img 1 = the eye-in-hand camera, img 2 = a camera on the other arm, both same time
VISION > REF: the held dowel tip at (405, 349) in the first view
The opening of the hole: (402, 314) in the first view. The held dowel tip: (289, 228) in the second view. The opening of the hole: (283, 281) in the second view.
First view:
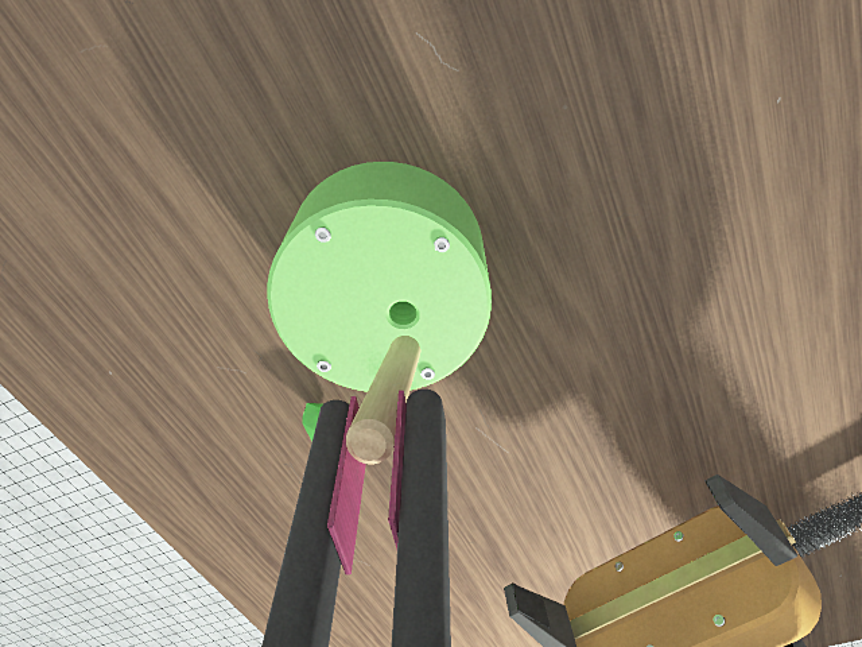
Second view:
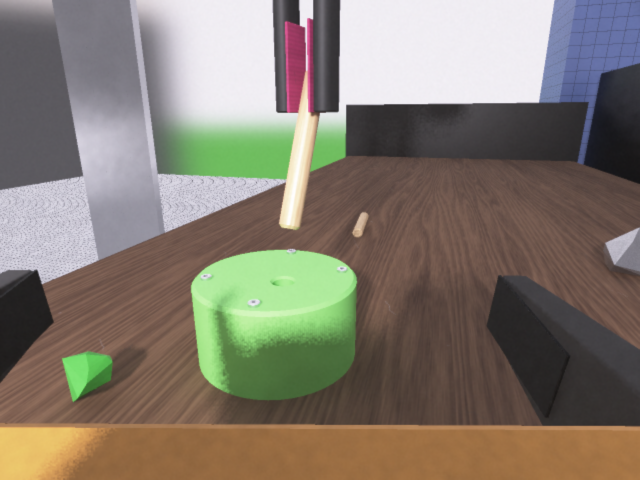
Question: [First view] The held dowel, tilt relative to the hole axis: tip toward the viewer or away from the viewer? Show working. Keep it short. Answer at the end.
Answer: If it were straight, the held dowel would be seen about 35° from end-on
It's seen about 16° from end-on
Its tail end leans 35 - 16 = 19° toward the viewer, so its tip points away from the viewer
Answer: Away
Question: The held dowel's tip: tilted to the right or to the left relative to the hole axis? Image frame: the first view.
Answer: Right
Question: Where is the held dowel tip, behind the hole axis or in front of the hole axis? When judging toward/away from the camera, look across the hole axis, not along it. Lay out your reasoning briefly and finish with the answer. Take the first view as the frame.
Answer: The first view: tip at (405, 349), hole at (402, 314)
The second view: tip at (289, 228), hole at (283, 281)
Let g be the gap along the axis, d the offset away from the first view's camera, and s the offset to the right in the first view
s ≈ 2.2 mm
In the first view it looks 12.6 mm out along the axis: 0.52 g + 0.85 d - 0.01 s = 12.6
In the second view it looks 27.4 mm out along the axis: 0.92 g - 0.24 d - 0.31 s = 27.4
Solving: g = 29.7 mm, d = -3.3 mm
Answer: In front
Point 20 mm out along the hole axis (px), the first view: (400, 341)
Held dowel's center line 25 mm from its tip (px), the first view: (397, 369)
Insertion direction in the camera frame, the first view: [0.00, -0.53, 0.85]
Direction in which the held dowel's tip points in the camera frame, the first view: [0.05, -0.22, 0.97]
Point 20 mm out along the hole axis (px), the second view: (282, 246)
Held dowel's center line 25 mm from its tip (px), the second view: (297, 182)
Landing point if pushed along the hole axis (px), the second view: (290, 280)
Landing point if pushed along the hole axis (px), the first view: (408, 308)
